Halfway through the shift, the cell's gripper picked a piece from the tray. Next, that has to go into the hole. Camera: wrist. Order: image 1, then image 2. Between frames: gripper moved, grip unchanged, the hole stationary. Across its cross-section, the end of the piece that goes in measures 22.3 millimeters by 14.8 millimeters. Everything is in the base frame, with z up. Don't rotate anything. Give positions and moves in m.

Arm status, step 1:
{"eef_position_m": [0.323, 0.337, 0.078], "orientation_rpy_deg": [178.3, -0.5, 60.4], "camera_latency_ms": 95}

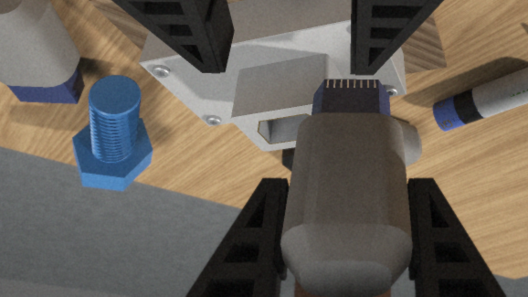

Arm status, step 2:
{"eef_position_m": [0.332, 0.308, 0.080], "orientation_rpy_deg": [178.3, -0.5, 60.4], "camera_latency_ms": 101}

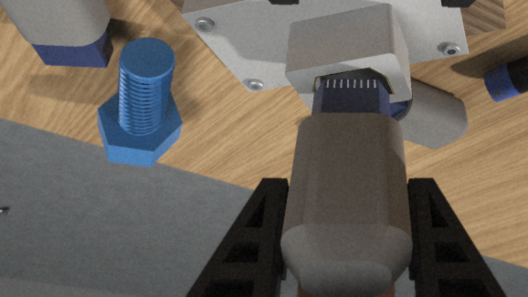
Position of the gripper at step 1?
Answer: [0.323, 0.337, 0.078]

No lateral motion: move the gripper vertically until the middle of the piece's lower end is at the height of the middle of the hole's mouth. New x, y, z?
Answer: [0.332, 0.308, 0.075]
